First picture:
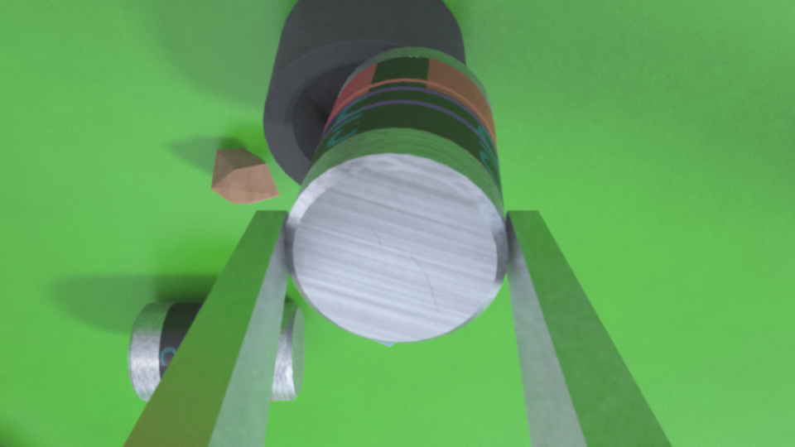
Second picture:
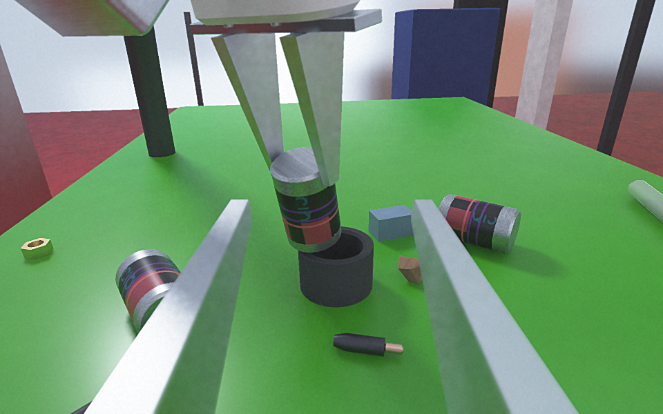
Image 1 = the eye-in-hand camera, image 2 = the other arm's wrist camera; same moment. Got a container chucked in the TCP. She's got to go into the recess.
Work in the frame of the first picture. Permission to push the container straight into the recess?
Not yet. Swing the container's tail end 4° right and 15° to the far side, pivoting on its leading end. Shift the container 1.2 cm left and 0.9 cm to the far side. Then guide it straight in.
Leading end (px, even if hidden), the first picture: (413, 122)
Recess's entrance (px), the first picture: (368, 133)
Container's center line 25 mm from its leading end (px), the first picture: (407, 166)
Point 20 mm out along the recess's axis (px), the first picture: (365, 183)
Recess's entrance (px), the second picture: (335, 243)
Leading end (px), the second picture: (314, 234)
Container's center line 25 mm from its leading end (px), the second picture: (309, 208)
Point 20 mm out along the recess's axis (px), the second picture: (335, 218)
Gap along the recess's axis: 0.7 cm
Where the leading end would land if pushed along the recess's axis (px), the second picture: (315, 243)
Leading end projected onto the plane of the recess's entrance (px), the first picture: (413, 104)
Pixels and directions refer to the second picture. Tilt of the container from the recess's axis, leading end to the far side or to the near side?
Far side
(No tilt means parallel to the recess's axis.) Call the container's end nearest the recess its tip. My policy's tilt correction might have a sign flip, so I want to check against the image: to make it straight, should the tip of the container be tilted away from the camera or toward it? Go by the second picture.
The tip should be tilted toward the camera.
